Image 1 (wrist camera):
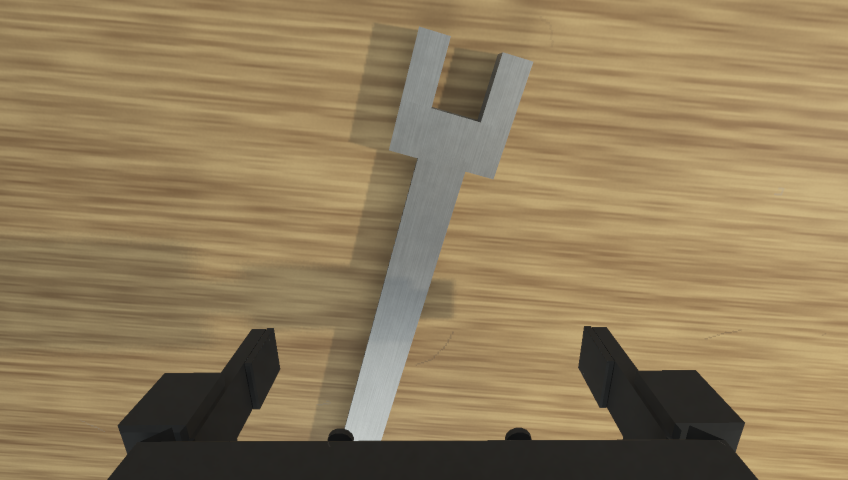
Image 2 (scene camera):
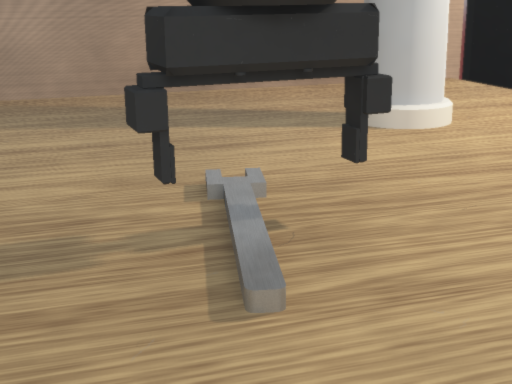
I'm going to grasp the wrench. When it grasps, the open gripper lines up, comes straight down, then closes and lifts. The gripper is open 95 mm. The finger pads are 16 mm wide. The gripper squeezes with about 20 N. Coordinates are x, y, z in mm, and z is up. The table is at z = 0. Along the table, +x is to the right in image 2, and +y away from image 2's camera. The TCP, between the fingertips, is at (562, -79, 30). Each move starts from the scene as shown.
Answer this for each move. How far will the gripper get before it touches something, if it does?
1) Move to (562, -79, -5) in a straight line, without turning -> About 31 mm
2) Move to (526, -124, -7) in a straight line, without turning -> About 56 mm
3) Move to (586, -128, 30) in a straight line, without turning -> All the way
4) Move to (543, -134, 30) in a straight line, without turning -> All the way
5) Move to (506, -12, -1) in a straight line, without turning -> About 70 mm
